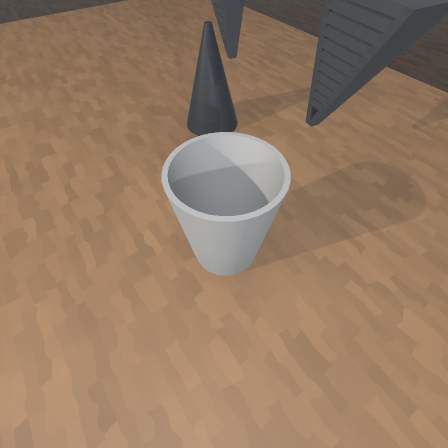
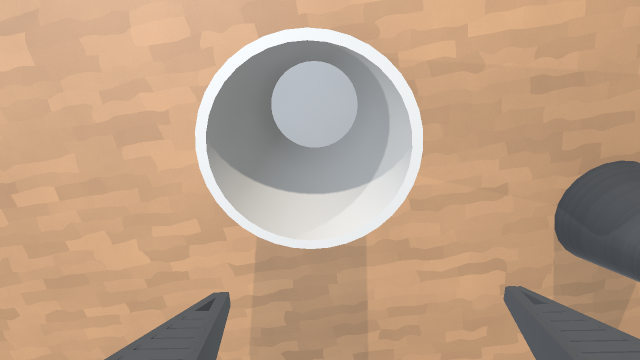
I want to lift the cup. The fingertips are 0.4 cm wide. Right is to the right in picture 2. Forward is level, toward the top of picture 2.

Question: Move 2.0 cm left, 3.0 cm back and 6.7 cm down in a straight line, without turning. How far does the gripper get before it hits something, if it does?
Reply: All the way
